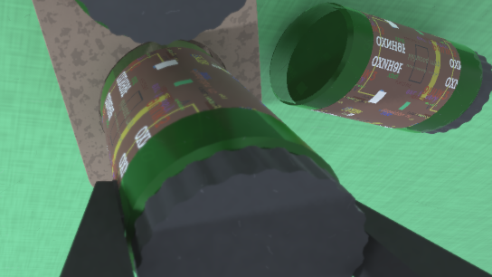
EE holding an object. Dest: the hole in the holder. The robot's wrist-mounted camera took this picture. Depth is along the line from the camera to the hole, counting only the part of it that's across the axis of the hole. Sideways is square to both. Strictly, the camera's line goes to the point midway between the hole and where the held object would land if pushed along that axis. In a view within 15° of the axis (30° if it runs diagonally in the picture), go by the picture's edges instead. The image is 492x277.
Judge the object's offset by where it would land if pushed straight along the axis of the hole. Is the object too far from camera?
No
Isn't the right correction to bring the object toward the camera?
No
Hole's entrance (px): (164, 105)
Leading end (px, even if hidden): (161, 102)
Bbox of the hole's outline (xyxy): [99, 37, 231, 163]
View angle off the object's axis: 23.6°
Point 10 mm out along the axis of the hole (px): (168, 112)
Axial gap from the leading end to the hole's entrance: 1.2 mm
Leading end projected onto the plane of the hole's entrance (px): (160, 101)
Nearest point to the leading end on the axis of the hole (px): (164, 106)
